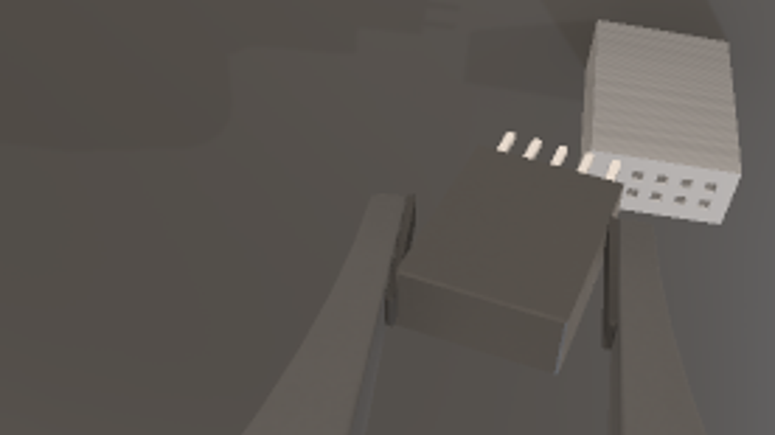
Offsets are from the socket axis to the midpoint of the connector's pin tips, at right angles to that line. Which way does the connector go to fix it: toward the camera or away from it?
Away from the camera, 11 mm.

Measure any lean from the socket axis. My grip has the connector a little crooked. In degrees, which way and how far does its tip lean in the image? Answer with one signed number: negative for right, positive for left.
-12°

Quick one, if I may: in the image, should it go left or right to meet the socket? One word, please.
right

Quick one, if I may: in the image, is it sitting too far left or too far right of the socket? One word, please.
left

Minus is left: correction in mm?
13 mm

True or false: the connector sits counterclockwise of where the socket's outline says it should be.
True.

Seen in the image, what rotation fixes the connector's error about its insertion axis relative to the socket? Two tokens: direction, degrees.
clockwise 4

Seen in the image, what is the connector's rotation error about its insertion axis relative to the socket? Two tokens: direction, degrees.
anticlockwise 4

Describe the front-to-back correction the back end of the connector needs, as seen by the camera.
Leaning away from the camera

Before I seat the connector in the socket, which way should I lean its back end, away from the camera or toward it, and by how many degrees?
Away from the camera, by 12 degrees.

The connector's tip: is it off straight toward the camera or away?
Away, by 12°.
